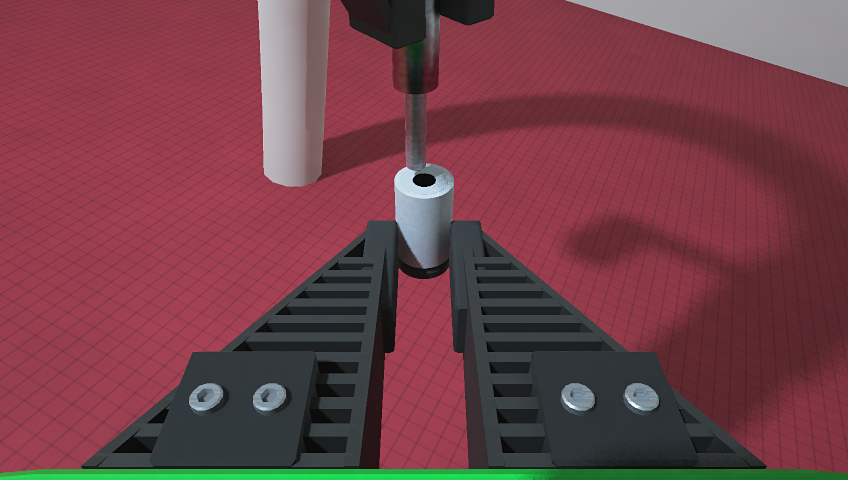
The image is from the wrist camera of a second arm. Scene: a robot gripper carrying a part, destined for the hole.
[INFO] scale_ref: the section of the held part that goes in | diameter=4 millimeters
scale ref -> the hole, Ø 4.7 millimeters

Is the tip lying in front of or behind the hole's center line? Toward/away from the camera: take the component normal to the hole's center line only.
behind
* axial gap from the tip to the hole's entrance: 2.5 mm
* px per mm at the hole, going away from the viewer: 2.9
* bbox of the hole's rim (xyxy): [412, 173, 435, 187]
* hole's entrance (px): (424,180)
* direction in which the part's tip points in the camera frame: [-0.01, 0.75, 0.67]
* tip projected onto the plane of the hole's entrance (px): (415,177)

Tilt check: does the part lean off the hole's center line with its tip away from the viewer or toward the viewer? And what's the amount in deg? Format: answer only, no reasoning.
0°

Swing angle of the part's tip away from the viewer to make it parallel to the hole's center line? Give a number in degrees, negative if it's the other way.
0
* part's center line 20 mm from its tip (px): (415,73)
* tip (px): (415,167)

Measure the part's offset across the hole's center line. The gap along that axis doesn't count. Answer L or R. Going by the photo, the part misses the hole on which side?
L

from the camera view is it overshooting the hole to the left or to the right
to the left
